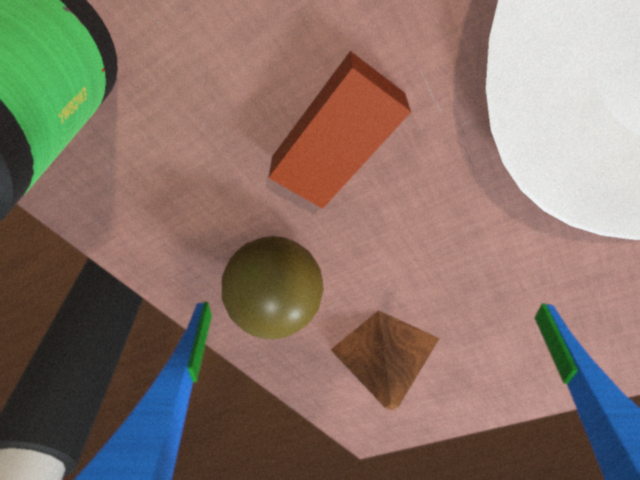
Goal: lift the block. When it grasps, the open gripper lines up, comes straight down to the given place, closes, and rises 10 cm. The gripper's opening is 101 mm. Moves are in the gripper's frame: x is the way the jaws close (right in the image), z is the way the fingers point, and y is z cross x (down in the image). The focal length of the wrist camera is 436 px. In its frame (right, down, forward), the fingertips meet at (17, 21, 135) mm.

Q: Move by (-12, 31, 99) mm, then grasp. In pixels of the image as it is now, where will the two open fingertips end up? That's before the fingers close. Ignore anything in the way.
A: (233, 196) and (425, 197)

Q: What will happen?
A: It slips out as the fingers close.
